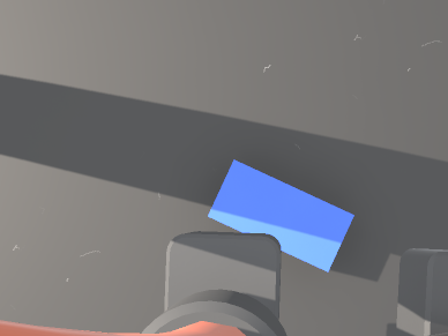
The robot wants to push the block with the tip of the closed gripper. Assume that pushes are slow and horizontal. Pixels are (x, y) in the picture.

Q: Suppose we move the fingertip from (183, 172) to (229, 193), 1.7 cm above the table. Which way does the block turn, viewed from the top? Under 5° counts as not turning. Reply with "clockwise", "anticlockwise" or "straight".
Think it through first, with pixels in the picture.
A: In the picture, it goes mostly right.
The center of mass is at (281, 215).
The push's line passes through the center of mass.
Pushing right, through the center of mass, slides it with almost no turn.
Answer: straight
